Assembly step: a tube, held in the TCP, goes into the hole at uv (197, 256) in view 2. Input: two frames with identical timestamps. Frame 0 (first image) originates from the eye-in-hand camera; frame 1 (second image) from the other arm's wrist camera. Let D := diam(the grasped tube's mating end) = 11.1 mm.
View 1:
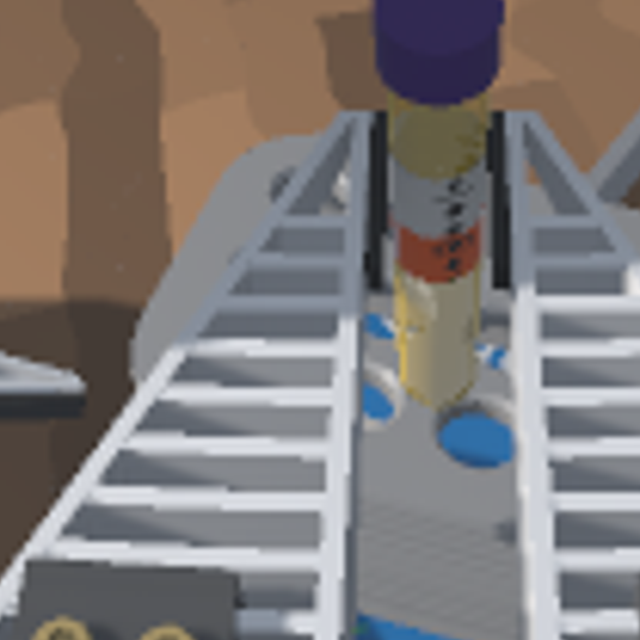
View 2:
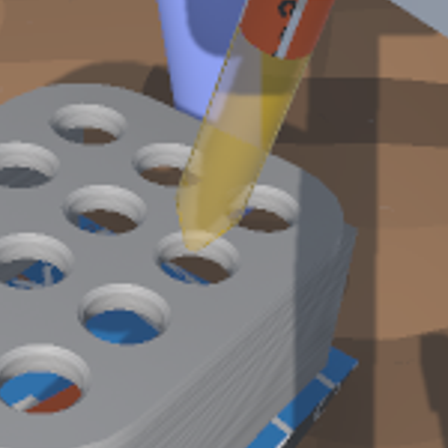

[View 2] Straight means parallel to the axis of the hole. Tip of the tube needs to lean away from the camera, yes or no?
No

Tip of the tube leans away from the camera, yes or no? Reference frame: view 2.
Yes

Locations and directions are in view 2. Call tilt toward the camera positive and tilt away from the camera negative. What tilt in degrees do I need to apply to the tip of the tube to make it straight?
+9.5°

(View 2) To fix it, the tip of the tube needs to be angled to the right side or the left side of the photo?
It needs to be angled to the right side.

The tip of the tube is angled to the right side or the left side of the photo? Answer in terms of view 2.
It is angled to the left side.

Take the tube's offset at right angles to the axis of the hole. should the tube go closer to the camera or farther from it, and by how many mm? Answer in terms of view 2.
farther from the camera, 7.7 mm

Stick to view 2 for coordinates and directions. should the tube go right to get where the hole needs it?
yes
